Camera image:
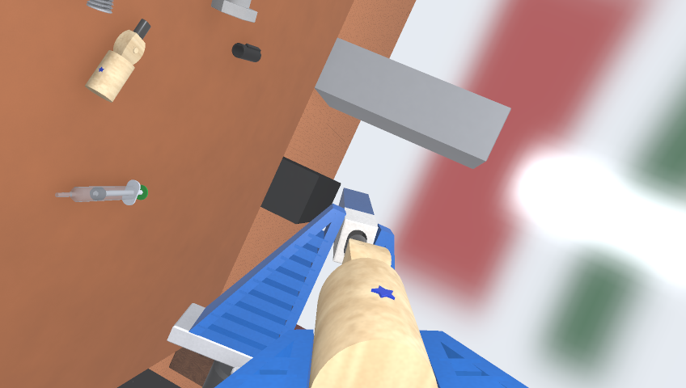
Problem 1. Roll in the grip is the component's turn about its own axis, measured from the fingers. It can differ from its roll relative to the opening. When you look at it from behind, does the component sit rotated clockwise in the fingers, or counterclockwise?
clockwise
